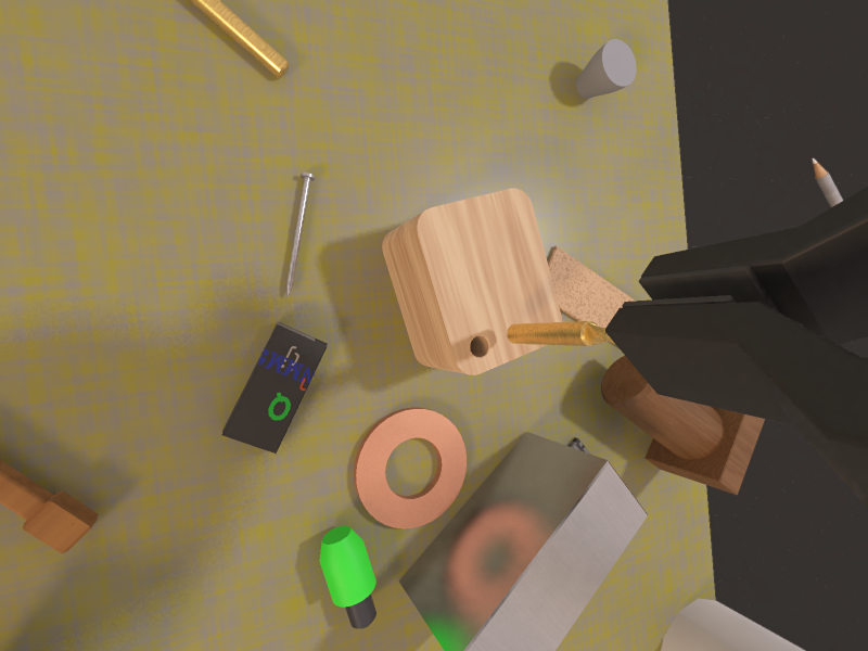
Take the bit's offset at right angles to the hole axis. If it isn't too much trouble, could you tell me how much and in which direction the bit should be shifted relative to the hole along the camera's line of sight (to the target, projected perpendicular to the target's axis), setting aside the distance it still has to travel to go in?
8.8 mm toward the camera
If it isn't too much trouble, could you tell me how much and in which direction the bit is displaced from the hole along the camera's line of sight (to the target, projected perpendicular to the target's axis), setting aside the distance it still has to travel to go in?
8.8 mm away from the camera
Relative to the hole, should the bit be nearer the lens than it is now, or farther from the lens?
Nearer
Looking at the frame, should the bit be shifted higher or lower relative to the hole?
Lower
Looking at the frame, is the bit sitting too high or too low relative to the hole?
Too high
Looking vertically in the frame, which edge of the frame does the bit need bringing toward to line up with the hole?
The bottom edge
